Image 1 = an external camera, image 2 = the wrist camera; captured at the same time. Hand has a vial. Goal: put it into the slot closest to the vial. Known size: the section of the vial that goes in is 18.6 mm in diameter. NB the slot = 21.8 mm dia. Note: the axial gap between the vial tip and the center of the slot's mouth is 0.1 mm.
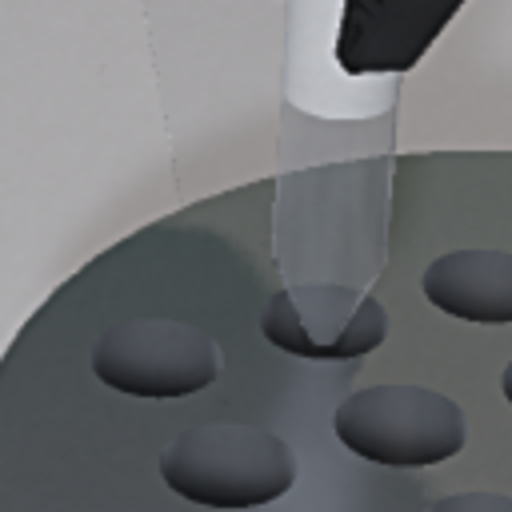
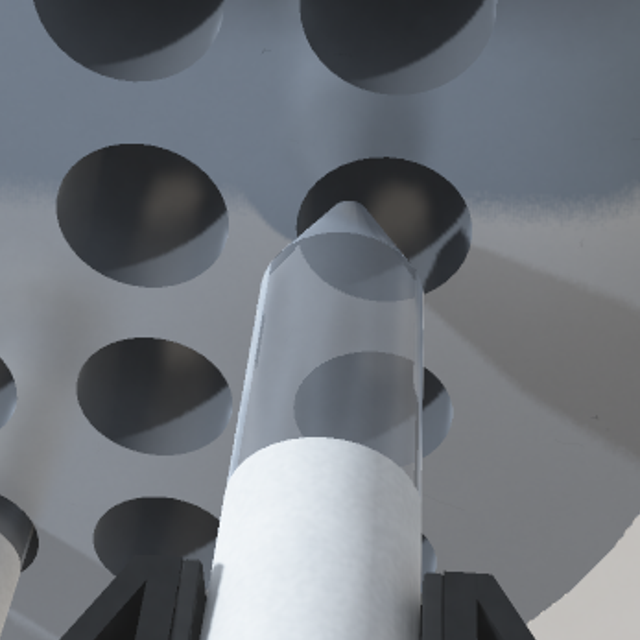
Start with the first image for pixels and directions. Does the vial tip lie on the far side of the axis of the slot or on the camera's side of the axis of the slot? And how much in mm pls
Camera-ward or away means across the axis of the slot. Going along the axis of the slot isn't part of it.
camera's side, 4.8 mm
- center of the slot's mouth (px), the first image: (324, 321)
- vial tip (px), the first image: (323, 337)
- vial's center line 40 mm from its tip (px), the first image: (337, 136)
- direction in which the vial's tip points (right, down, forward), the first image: [-0.07, 0.80, 0.60]
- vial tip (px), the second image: (349, 216)
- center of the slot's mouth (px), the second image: (383, 232)
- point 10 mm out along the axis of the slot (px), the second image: (381, 280)
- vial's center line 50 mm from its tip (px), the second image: (321, 516)
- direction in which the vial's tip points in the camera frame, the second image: [0.08, -0.59, 0.80]
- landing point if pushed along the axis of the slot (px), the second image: (349, 215)
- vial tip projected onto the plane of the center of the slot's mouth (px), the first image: (323, 338)
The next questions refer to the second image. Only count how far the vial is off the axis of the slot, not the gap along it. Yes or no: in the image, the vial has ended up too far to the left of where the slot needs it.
Yes
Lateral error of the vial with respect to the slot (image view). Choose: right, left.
Left
